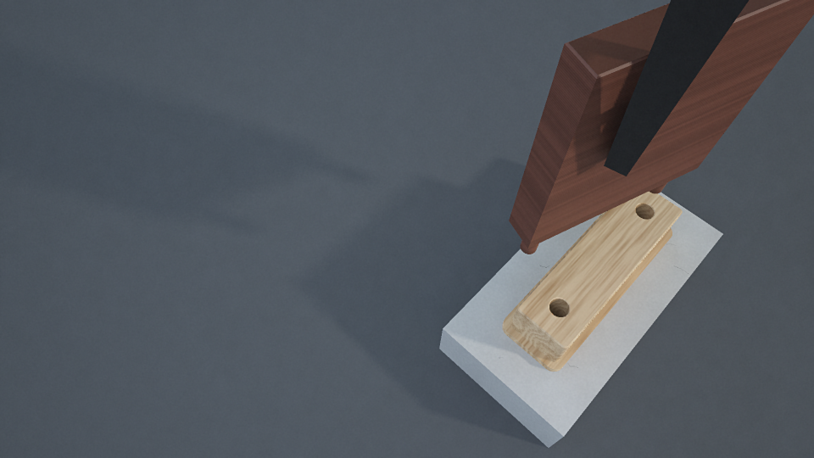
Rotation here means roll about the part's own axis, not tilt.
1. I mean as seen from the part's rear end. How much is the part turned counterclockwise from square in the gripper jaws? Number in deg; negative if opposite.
-30

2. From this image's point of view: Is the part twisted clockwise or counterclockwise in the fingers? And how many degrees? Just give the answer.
Clockwise, 30 degrees

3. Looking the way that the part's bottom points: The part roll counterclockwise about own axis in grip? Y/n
No
